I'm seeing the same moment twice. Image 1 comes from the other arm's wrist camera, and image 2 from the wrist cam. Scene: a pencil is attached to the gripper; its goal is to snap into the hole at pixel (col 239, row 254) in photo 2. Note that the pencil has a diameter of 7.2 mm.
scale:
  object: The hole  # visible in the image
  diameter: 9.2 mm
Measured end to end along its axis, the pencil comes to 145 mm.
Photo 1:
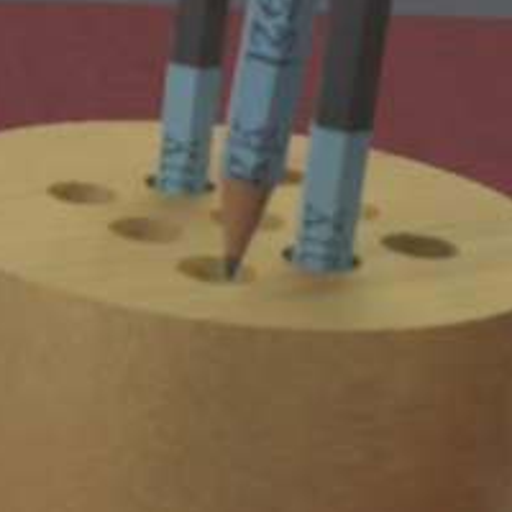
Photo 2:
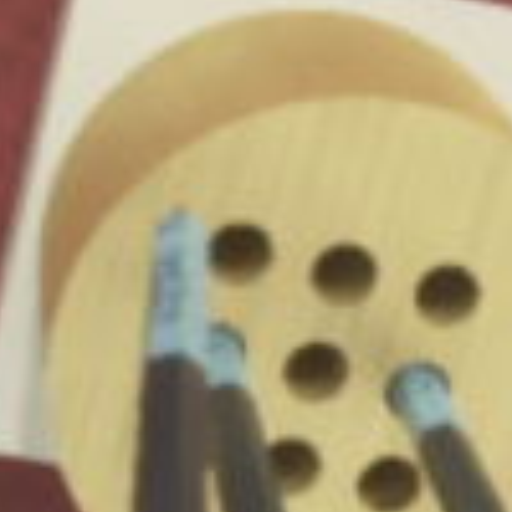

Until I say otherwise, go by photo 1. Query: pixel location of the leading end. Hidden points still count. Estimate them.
(229, 279)
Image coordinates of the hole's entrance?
(218, 270)
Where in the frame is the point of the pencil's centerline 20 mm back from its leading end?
(263, 102)
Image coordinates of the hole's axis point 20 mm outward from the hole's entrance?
(240, 96)
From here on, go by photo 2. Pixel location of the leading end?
(180, 206)
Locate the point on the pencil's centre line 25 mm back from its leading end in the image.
(177, 273)
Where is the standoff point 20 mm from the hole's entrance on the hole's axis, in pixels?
(259, 315)
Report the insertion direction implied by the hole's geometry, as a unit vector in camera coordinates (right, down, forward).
[-0.10, -0.30, 0.95]
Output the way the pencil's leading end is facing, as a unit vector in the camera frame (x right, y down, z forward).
[0.00, -0.26, 0.97]
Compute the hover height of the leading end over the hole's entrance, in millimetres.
3
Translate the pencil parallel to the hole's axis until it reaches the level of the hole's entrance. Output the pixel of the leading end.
(177, 197)
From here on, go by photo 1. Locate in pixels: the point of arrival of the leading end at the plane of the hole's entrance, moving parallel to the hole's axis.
(225, 306)
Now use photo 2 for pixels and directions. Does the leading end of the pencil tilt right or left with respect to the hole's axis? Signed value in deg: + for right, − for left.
5
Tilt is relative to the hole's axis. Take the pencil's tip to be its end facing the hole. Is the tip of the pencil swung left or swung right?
It's swung right.
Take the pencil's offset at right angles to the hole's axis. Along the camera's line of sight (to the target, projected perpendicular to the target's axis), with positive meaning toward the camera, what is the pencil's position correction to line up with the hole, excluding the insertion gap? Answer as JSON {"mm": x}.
{"mm": -10}
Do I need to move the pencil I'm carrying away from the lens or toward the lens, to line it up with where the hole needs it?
I need to move it away from the lens.
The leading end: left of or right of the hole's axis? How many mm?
6 mm left
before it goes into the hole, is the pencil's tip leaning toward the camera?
no
